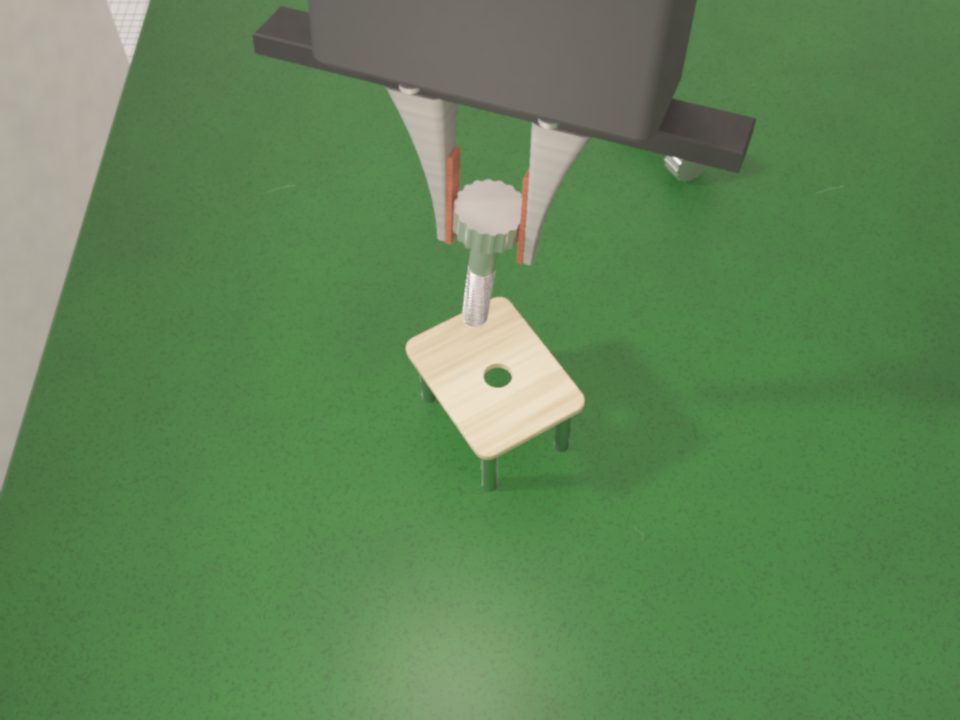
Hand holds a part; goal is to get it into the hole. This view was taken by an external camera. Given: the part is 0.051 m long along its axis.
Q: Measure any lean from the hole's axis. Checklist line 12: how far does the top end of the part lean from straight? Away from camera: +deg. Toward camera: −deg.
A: -2°

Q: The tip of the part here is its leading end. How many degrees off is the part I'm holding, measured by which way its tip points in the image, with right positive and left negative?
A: -6°

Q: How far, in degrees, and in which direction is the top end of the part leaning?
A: 6° to the right

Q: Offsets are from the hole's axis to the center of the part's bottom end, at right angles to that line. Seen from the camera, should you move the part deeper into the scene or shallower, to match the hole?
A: Shallower

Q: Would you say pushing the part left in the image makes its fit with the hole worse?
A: Yes

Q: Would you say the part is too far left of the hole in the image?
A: Yes

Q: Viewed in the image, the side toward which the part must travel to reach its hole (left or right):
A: Right
